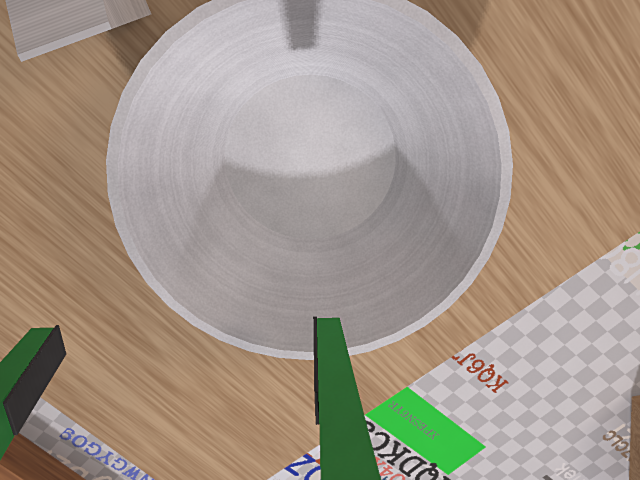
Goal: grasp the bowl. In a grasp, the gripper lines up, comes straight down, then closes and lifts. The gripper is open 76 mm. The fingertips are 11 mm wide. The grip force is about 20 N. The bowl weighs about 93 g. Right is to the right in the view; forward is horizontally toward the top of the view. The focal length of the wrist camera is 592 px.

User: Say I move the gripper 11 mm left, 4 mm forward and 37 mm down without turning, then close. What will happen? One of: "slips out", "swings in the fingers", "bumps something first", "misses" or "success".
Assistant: swings in the fingers

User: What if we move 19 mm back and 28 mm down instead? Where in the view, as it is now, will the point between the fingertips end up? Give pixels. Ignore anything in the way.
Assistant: (207, 334)

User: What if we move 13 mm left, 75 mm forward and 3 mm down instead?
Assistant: (111, 82)

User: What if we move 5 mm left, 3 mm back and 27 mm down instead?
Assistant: (188, 298)

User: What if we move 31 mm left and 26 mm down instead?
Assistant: (112, 291)

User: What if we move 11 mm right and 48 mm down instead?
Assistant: (241, 261)

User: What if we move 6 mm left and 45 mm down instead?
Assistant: (193, 265)
